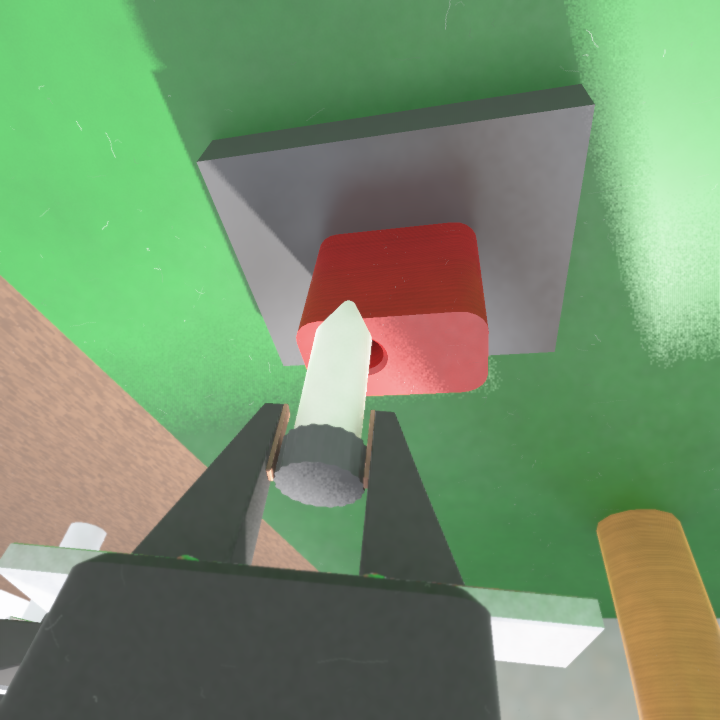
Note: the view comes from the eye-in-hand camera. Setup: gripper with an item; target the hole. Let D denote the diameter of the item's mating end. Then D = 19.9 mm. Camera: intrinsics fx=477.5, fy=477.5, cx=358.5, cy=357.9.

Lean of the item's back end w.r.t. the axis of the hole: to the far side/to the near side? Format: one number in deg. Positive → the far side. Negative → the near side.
0

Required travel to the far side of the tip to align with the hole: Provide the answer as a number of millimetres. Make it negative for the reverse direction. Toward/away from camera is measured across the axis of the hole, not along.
28.5

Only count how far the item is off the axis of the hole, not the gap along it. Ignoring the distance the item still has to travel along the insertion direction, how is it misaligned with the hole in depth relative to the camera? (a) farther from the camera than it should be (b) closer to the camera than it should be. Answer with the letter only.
b

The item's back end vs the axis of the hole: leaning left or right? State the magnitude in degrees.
0°

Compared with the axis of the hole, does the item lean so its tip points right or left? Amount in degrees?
0°
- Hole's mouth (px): [358, 356]
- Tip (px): [349, 305]
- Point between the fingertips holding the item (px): [329, 411]
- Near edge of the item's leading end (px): [349, 300]
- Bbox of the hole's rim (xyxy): [334, 339, 383, 373]
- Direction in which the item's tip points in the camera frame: [0.09, -0.73, 0.68]
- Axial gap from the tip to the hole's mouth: 1.4 mm
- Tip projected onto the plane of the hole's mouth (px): [349, 303]
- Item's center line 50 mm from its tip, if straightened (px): [331, 412]
